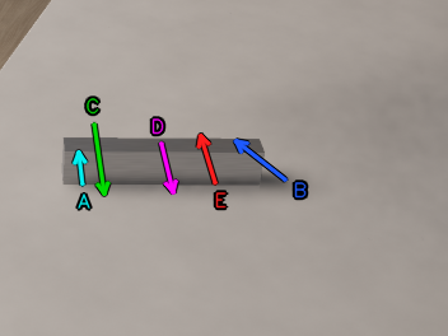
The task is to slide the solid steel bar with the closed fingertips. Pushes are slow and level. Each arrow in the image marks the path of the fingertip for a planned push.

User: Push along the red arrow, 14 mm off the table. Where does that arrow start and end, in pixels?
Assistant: From (215, 183) to (200, 135)

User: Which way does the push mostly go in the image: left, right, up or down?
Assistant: up

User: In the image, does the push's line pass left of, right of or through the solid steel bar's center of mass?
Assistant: Right of it

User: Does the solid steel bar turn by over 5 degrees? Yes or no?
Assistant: Yes
